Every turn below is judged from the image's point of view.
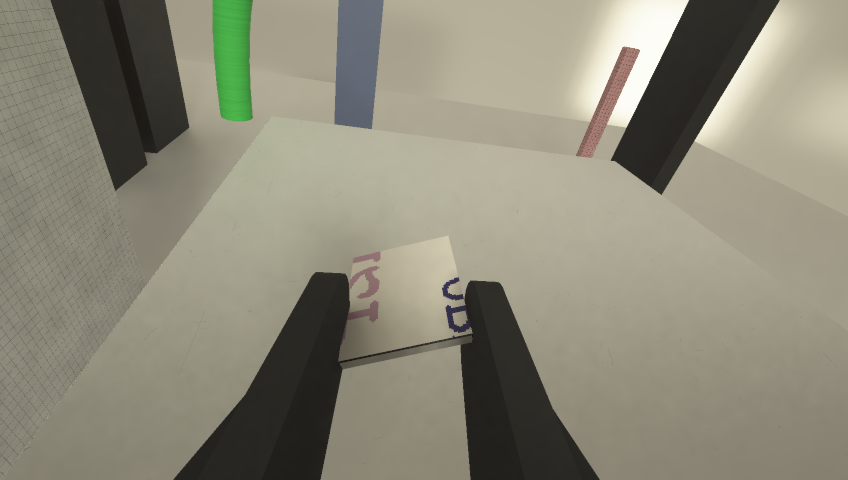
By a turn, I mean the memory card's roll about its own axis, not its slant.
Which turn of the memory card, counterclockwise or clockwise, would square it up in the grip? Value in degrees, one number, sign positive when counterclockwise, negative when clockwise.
-17

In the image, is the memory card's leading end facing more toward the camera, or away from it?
away

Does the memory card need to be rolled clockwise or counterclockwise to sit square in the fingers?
clockwise
